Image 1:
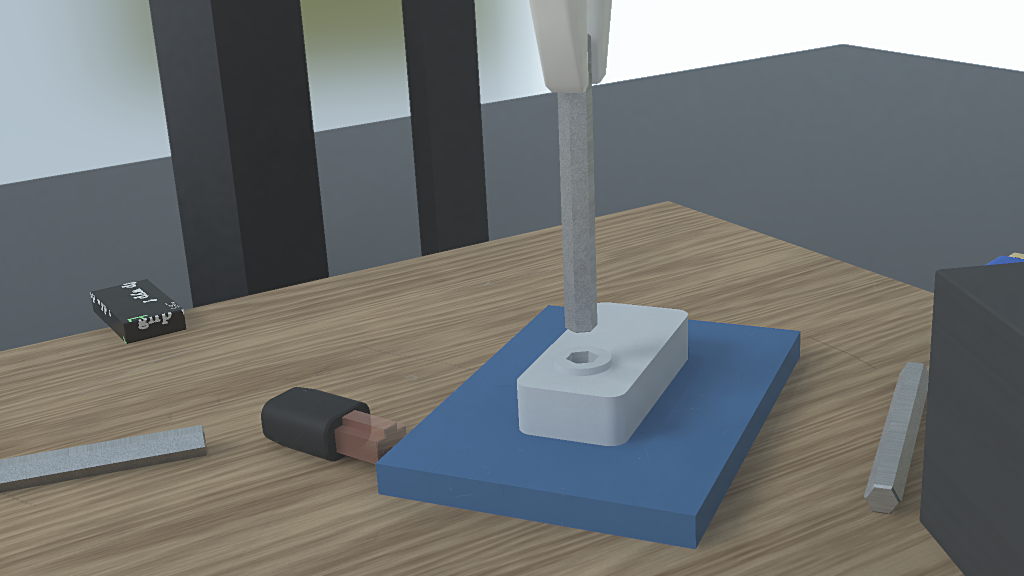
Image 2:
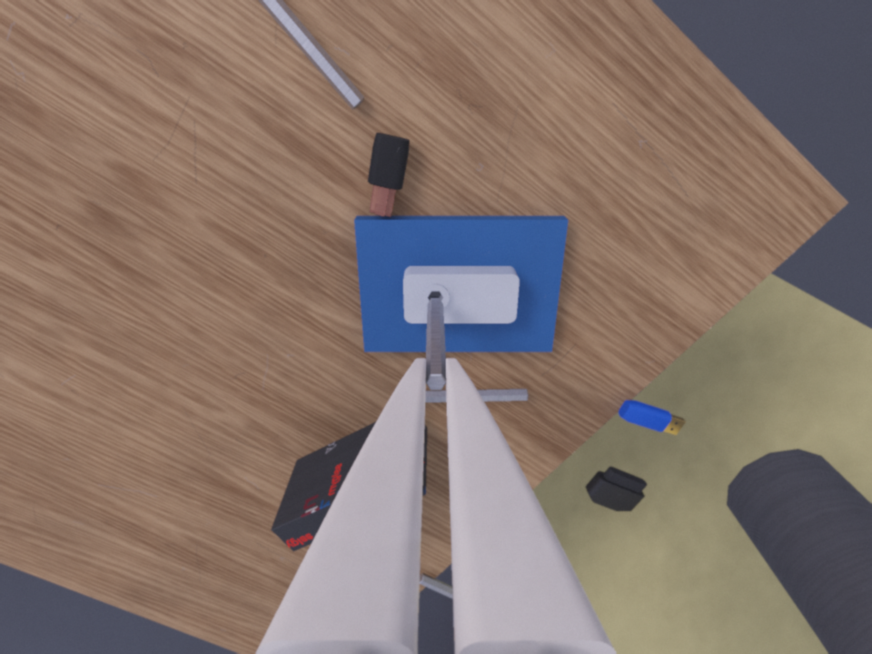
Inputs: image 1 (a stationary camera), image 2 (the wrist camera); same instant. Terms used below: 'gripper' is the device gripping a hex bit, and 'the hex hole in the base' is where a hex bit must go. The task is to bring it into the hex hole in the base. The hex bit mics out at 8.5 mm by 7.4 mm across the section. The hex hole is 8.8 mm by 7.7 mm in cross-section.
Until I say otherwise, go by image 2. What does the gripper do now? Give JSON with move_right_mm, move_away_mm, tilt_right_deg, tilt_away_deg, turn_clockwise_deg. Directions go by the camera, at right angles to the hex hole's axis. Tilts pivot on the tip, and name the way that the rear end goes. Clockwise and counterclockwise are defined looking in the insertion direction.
{"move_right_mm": 0.1, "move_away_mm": 0.0, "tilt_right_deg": 0, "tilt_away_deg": 0, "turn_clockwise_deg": 0}
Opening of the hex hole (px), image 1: (582, 357)
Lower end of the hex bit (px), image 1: (581, 327)
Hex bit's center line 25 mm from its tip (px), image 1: (578, 235)
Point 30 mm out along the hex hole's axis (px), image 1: (578, 248)
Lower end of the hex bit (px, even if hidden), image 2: (435, 303)
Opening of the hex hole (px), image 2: (435, 297)
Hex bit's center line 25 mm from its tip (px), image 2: (435, 325)
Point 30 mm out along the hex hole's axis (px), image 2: (435, 321)
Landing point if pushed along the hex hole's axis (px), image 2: (435, 297)
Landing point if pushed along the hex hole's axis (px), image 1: (582, 357)
